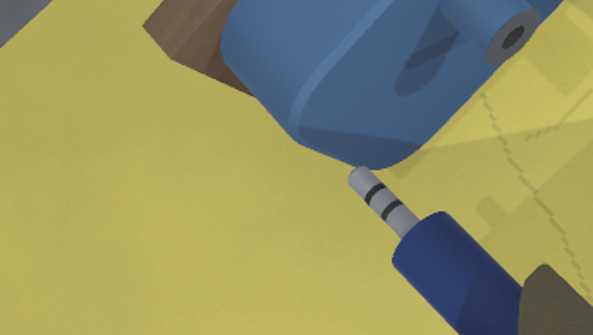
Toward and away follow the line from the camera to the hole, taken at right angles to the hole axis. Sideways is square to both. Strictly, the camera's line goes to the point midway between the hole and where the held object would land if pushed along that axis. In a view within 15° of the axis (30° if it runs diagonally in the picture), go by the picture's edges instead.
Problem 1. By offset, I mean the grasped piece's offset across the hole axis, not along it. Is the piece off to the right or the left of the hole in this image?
The left
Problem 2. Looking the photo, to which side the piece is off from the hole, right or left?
Left
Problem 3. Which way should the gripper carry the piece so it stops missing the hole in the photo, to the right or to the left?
It should carry it to the right.
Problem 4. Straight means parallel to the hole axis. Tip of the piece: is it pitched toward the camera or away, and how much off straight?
Away, 5°
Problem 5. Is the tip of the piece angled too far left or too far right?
Too far left
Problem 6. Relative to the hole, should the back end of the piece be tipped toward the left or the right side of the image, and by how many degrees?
Toward the left side, 3 degrees
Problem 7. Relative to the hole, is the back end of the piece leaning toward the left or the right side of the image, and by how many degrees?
Toward the right side, 3 degrees
